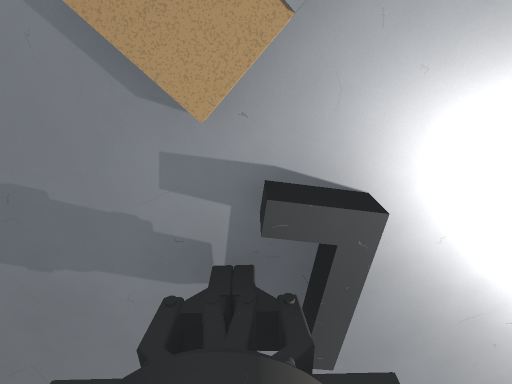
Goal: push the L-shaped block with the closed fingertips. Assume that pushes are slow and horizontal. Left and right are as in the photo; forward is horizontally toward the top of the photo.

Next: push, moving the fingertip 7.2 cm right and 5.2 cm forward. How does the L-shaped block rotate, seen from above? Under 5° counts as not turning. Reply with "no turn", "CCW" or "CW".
CW
